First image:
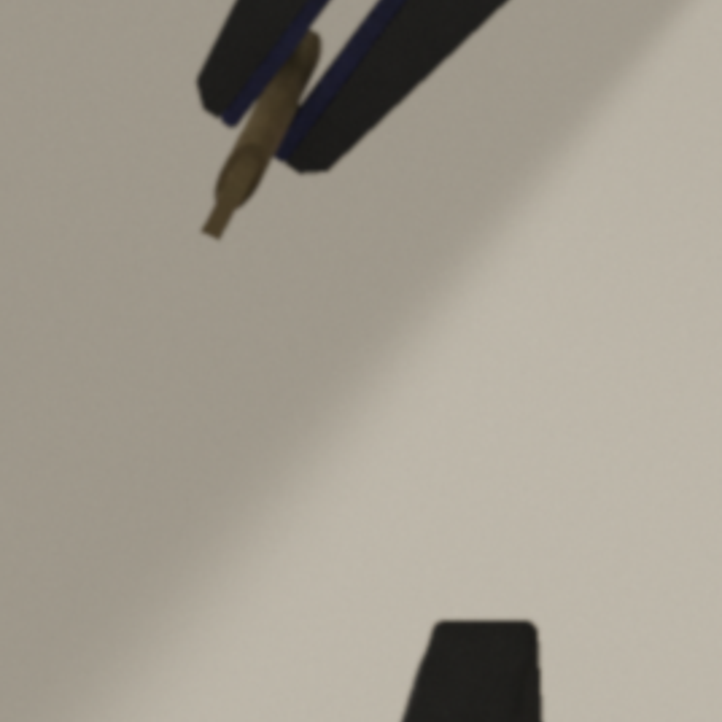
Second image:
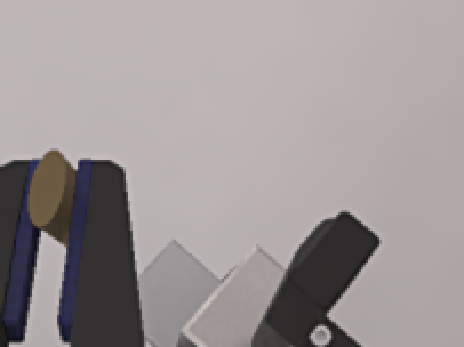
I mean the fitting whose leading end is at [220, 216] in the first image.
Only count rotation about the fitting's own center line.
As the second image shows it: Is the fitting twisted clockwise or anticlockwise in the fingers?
clockwise

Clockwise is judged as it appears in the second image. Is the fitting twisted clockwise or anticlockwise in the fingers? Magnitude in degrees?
9.5° clockwise
